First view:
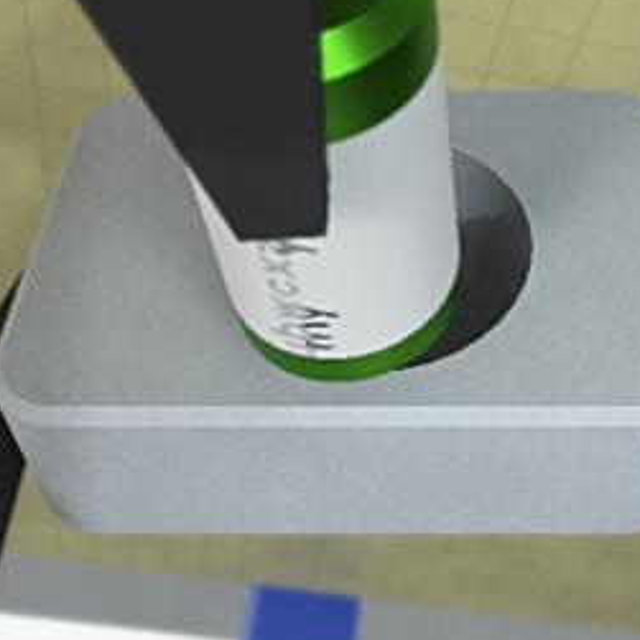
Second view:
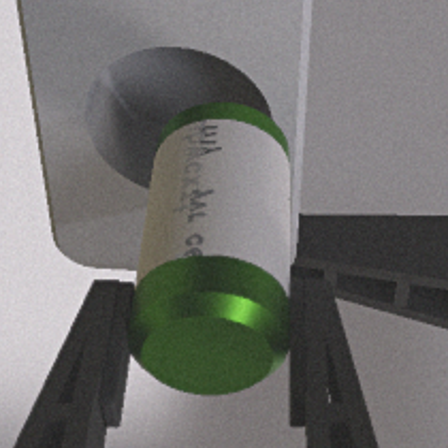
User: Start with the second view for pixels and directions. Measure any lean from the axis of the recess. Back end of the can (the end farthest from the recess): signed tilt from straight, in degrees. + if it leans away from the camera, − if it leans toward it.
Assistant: 2°
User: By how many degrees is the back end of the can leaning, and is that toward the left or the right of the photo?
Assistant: 4°, toward the right.
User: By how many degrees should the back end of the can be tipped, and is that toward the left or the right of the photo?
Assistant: 4°, toward the left.
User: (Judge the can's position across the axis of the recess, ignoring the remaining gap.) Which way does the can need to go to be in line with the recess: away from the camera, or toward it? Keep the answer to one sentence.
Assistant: It needs to go toward the camera.
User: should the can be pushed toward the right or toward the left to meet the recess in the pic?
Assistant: toward the left
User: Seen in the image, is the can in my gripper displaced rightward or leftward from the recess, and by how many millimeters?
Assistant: Rightward, 7.3 mm
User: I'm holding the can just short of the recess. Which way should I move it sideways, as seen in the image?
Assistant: Left.
